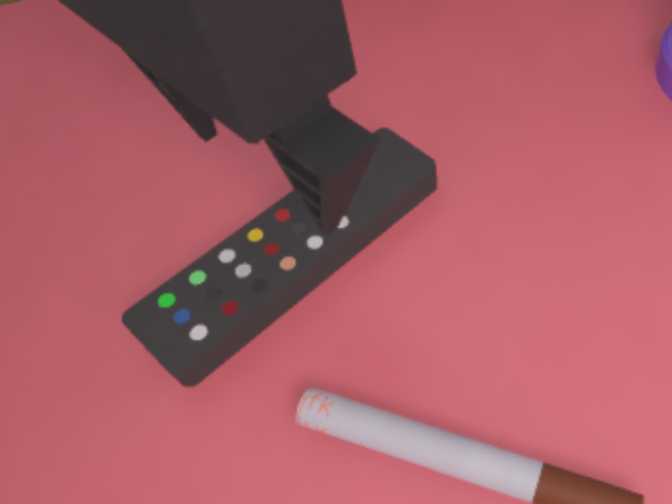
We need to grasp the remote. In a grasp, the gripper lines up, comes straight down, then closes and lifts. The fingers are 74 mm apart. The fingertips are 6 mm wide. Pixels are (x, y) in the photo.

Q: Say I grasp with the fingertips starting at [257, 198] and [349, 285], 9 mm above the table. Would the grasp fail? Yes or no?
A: No
